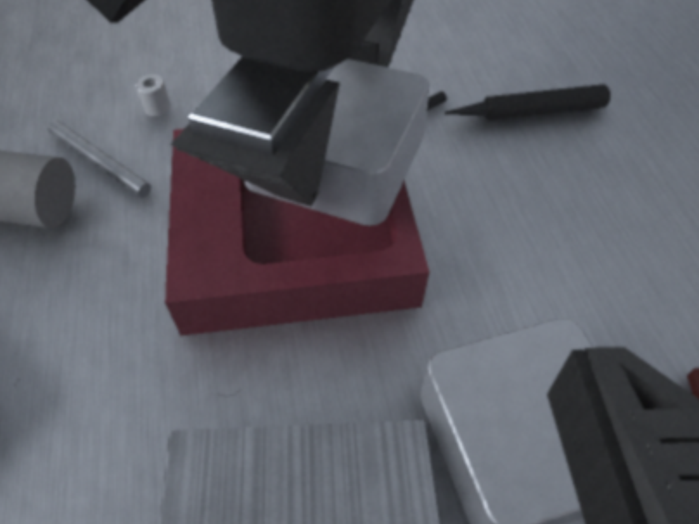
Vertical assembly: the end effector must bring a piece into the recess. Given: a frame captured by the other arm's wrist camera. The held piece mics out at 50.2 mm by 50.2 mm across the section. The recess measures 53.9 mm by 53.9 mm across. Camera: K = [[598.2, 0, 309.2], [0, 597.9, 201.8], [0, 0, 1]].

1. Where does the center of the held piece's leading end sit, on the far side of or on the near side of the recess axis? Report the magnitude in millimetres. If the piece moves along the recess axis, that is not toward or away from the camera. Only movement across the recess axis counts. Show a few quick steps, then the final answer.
Bottom at (336, 158), recess at (313, 196)
Gap along the axis ≈ 16.4 mm
Pushed straight in, it lands at (336, 188)
Its miss has a component of 7.1 px to the far side
Scale that way ≈ 2.1 px/mm
Offset = 7.1 / 2.1 = 3.4 mm
Answer: 3.4 mm to the far side
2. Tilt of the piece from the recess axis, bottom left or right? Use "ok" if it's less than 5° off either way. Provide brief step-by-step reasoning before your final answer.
Bottom at (336, 158)
20 mm back along its center line: (335, 113)
If it were straight, that would be at (336, 116)
The difference has a component of 0.6 px left
At about 3.1 px/mm, that's 0.6 / 3.1 = 0.2 mm
Its upper end leans asin(0.2 / 20) = 1° that way, so its bottom points right
Answer: ok
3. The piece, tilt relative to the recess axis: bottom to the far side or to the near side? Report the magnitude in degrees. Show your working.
If it were straight, the piece would be seen about 43° from end-on
It's seen about 46° from end-on
Its upper end leans 46 - 43 = 3° to the far side, so its bottom points to the near side
Answer: 3° to the near side
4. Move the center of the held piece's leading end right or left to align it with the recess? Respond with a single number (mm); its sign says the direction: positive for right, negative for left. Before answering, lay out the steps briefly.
Bottom at (336, 158), recess at (313, 196)
Gap along the axis ≈ 16.4 mm
Pushed straight in, it lands at (336, 188)
Its miss has a component of 23.3 px right
Scale that way ≈ 2.71 px/mm
Offset = 23.3 / 2.71 = 8.6 mm
Answer: -8.6
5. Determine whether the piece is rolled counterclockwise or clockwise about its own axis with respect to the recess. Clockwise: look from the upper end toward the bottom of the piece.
clockwise
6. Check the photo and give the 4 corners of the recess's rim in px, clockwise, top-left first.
(238, 151), (373, 136), (401, 248), (243, 266)
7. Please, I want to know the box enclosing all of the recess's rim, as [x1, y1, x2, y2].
[238, 136, 401, 266]
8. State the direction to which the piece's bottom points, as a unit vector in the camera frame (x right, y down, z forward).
[0.05, 0.67, 0.74]
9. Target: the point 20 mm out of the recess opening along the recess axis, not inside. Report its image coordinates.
(311, 159)
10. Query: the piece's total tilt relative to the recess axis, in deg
4
